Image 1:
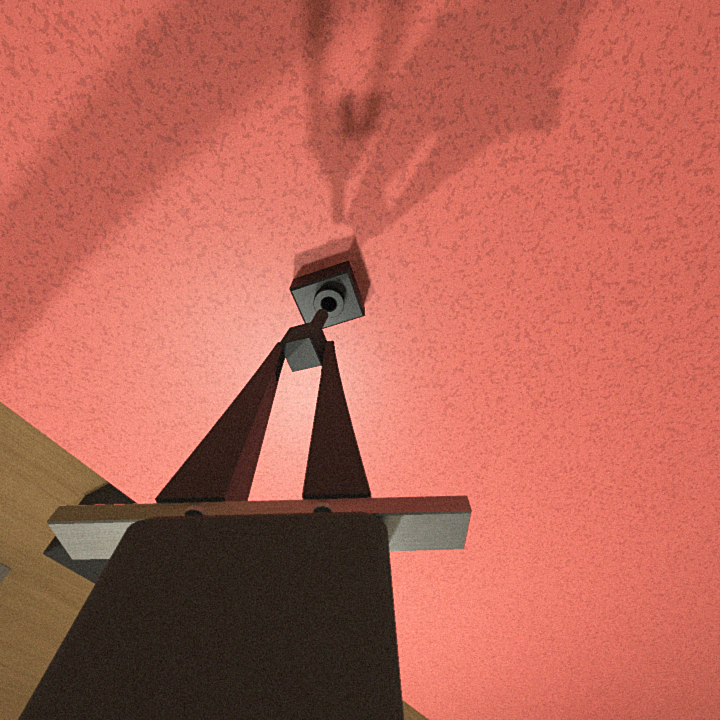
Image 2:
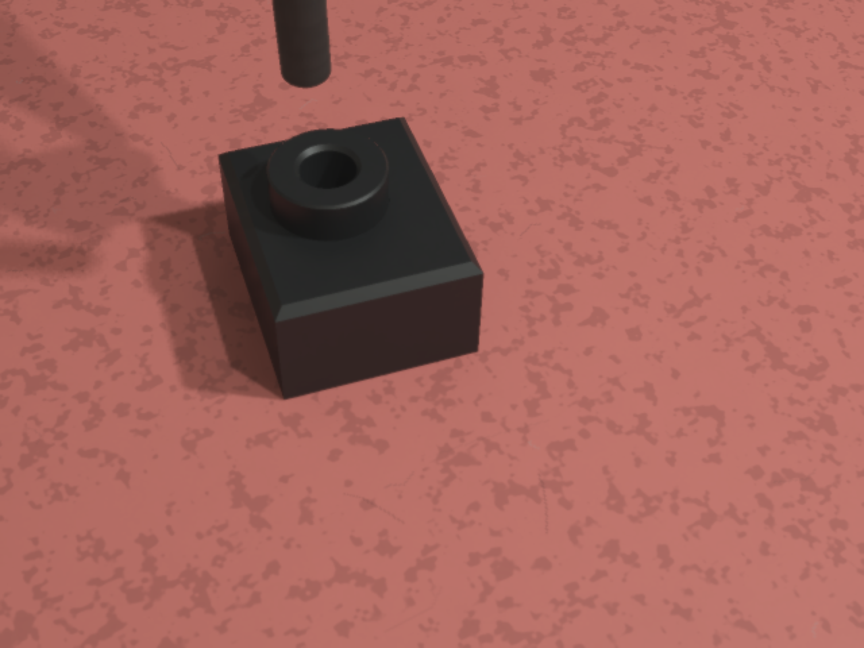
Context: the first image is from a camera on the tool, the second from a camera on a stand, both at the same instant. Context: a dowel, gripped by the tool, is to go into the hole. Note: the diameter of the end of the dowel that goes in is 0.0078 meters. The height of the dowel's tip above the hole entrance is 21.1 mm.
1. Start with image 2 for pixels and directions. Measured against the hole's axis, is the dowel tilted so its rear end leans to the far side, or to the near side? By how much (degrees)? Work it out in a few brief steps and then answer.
Tip at (306, 72)
10 mm back along its center line: (301, 24)
If it were straight, that would be at (302, 17)
The difference has a component of 5.8 px to the near side
At about 3.95 px/mm, that's 5.8 / 3.95 = 1.5 mm
Its rear end leans asin(1.5 / 10) = 9° that way, so its tip points to the far side
Answer: near side, 9°
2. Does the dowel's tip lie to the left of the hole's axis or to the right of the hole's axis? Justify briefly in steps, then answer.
Tip at (306, 72), hole at (327, 166)
Gap along the axis ≈ 21.1 mm
Pushed straight in, it lands at (313, 176)
Its miss has a component of 14.6 px left
Scale that way ≈ 5.99 px/mm
Offset = 14.6 / 5.99 = 2.4 mm
Answer: left
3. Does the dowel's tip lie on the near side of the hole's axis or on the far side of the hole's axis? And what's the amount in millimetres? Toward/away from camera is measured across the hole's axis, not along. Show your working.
Image 2: tip at (306, 72), hole at (327, 166)
Image 1: tip at (322, 314), hole at (328, 304)
Let g be the gap along the axis, d the offset away from image 2's camera, and s the offset to the right in image 2
s ≈ -2.4 mm
In image 2 it looks 14.4 mm out along the axis: 0.75 g + 0.66 d + 0.01 s = 14.4
In image 1 it looks -2.9 mm across the axis (right is positive): 0.96 d + 0.26 s = -2.9
Solving: g = 21.3 mm, d = -2.4 mm
Answer: near side, 2.4 mm
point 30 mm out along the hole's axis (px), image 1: (326, 323)
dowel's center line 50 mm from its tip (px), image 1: (300, 354)
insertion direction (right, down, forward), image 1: [-0.02, -0.51, 0.86]
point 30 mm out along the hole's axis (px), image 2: (318, 14)
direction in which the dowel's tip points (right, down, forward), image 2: [-0.01, 0.55, 0.84]
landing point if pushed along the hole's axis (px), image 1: (324, 301)
